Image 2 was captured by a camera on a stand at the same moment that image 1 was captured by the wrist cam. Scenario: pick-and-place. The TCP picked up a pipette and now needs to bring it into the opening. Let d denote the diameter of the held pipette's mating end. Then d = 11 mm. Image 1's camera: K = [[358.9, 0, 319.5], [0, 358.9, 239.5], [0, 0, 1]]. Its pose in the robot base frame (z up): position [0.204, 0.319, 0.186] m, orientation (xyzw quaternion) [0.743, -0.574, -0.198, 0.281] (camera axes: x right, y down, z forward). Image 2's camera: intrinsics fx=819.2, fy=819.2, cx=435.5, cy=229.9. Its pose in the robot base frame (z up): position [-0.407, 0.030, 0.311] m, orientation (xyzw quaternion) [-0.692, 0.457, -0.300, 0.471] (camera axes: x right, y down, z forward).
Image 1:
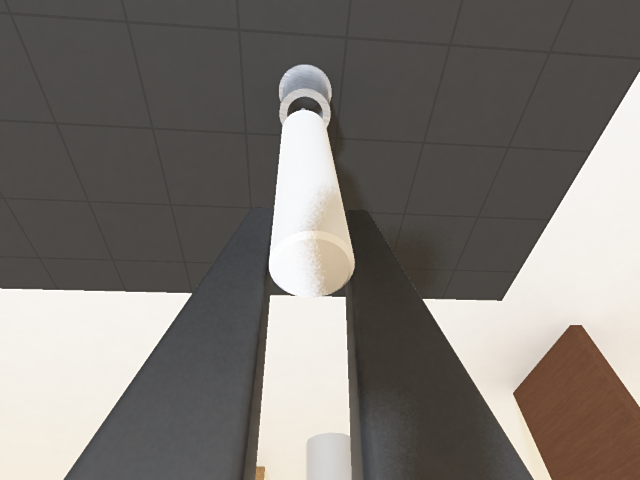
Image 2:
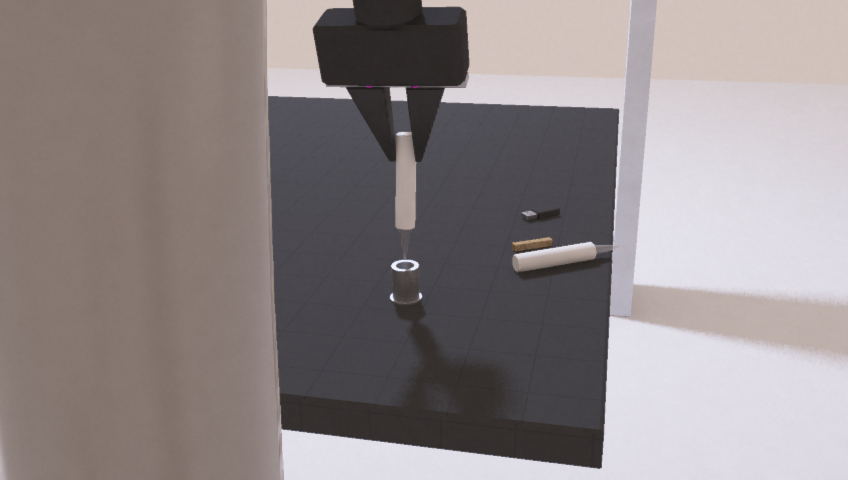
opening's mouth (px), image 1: (305, 114)
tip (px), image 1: (303, 110)
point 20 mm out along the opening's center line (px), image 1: (304, 133)
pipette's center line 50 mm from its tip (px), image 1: (305, 155)
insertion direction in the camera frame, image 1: [-0.03, -0.64, 0.76]
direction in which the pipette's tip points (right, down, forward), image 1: [-0.05, -0.57, 0.82]
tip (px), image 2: (404, 259)
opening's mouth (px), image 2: (405, 265)
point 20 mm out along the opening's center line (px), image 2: (404, 243)
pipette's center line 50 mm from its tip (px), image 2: (405, 201)
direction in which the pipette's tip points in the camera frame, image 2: [-0.02, 0.95, 0.30]
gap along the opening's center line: 4.0 mm
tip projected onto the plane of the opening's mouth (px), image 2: (404, 263)
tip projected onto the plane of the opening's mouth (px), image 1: (303, 107)
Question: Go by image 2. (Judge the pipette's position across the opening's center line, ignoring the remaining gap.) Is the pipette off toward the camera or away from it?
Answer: away
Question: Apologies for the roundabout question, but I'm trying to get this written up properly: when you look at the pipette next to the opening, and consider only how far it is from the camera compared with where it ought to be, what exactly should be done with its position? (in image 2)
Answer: Move it closer to the camera
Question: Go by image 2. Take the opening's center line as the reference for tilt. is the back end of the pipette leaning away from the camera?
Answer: yes
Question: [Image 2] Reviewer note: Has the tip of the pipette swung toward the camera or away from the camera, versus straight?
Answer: The tip has swung 5° toward the camera.
